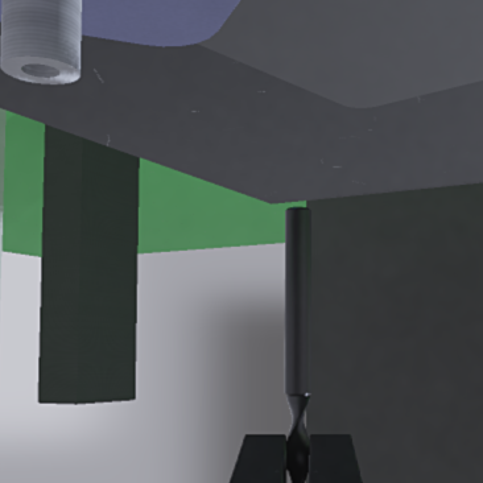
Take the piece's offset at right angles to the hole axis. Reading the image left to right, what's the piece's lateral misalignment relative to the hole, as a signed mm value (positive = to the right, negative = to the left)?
+35 mm

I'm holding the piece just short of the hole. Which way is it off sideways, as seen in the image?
Right.

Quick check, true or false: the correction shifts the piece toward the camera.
True

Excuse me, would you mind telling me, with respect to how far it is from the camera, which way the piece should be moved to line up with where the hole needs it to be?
Nearer the camera
